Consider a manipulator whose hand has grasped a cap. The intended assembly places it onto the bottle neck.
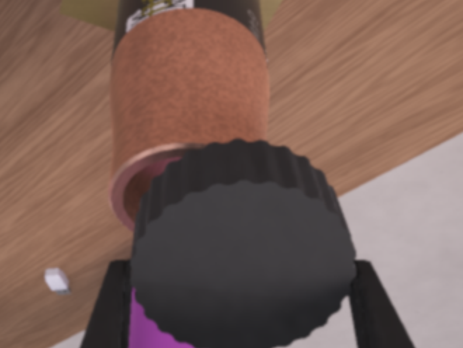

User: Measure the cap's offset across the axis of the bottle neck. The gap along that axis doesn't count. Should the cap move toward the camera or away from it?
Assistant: away
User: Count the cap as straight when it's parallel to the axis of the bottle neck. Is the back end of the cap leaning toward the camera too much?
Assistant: Yes
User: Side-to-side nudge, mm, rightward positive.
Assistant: -11.5 mm
